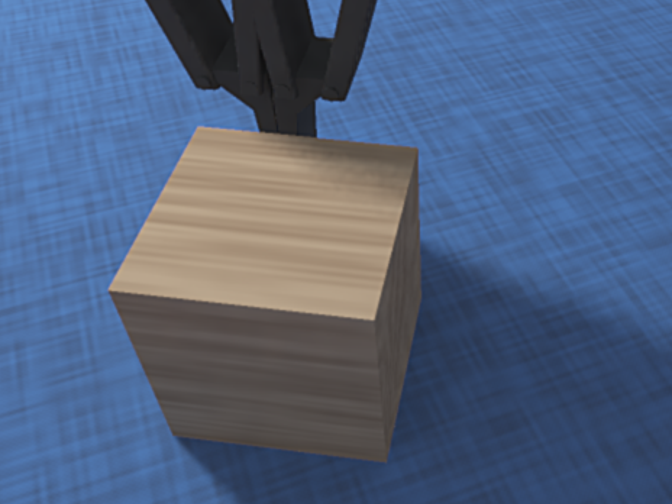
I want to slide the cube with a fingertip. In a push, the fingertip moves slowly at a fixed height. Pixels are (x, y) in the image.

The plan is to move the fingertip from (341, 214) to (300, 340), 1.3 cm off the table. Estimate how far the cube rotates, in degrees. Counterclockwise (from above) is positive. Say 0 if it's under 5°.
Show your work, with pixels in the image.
In the image, it goes mostly down.
The center of mass is at (292, 294). Projected to the push's height, it's at (300, 336).
The push's line passes through the center of mass.
Pushing down, through the center of mass, slides it with almost no turn.
Answer: 0
